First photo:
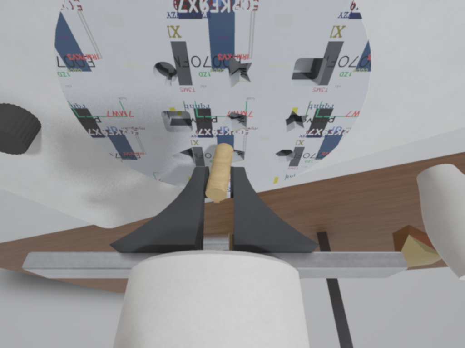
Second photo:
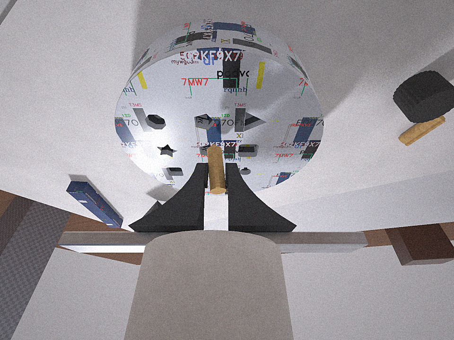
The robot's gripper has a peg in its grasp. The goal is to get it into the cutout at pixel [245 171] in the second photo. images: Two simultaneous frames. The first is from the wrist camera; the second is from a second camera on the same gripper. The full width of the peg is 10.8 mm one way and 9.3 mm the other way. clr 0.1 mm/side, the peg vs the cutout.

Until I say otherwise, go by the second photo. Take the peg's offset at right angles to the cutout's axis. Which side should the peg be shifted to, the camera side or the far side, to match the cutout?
The far side, 38 mm.
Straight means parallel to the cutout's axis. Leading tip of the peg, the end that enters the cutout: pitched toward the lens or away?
Toward the lens
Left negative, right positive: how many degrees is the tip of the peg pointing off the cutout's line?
-6°
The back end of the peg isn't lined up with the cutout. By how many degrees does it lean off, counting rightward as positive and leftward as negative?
+6°
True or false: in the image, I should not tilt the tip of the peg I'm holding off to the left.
True
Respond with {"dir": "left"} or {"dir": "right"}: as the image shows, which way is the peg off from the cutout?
{"dir": "left"}
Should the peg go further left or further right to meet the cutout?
right
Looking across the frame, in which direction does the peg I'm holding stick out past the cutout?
To the left.
